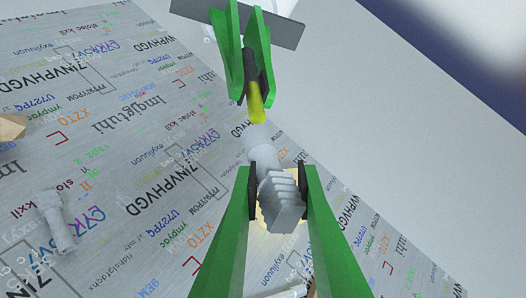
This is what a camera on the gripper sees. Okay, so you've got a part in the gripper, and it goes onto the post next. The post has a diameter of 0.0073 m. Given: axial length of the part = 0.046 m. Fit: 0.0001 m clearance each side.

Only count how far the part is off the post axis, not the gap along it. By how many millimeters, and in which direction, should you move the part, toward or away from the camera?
1.2 mm toward the camera

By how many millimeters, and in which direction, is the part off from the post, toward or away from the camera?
1.2 mm away from the camera

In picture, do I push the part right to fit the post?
Yes

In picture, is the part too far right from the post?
No

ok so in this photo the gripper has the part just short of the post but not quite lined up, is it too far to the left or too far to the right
too far to the left

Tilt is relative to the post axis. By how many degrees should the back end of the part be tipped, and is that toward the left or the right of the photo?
8°, toward the left.

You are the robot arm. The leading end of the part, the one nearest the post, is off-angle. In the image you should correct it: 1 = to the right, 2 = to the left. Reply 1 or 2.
1

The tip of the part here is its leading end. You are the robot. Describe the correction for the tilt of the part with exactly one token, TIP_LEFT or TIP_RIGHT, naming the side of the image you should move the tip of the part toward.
TIP_RIGHT
